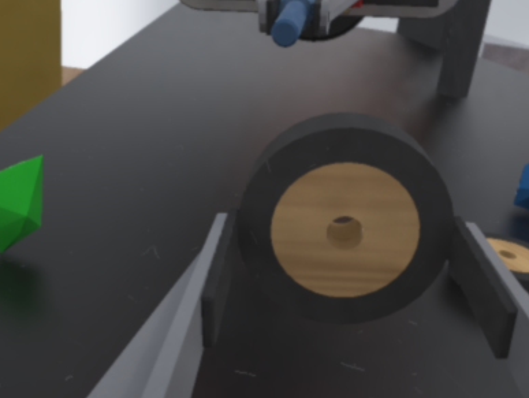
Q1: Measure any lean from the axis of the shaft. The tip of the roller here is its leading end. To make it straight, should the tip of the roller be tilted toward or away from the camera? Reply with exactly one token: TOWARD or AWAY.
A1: TOWARD
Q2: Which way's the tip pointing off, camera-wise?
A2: Away from the camera.
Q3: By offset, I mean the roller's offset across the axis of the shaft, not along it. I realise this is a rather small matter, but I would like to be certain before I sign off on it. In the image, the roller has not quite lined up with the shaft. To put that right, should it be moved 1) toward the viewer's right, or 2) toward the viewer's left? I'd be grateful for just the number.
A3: 2
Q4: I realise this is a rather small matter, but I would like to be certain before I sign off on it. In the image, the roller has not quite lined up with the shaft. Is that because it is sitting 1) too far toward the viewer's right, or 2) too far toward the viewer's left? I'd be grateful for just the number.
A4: 1
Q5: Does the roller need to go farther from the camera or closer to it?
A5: Closer to the camera, by 33.9 mm.
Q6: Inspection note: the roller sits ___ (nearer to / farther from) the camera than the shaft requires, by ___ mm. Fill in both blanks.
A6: Farther from, 33.9 mm
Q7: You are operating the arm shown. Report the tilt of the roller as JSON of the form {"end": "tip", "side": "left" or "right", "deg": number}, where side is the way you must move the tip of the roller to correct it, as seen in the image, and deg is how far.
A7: {"end": "tip", "side": "right", "deg": 3}
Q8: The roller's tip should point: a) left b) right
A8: b
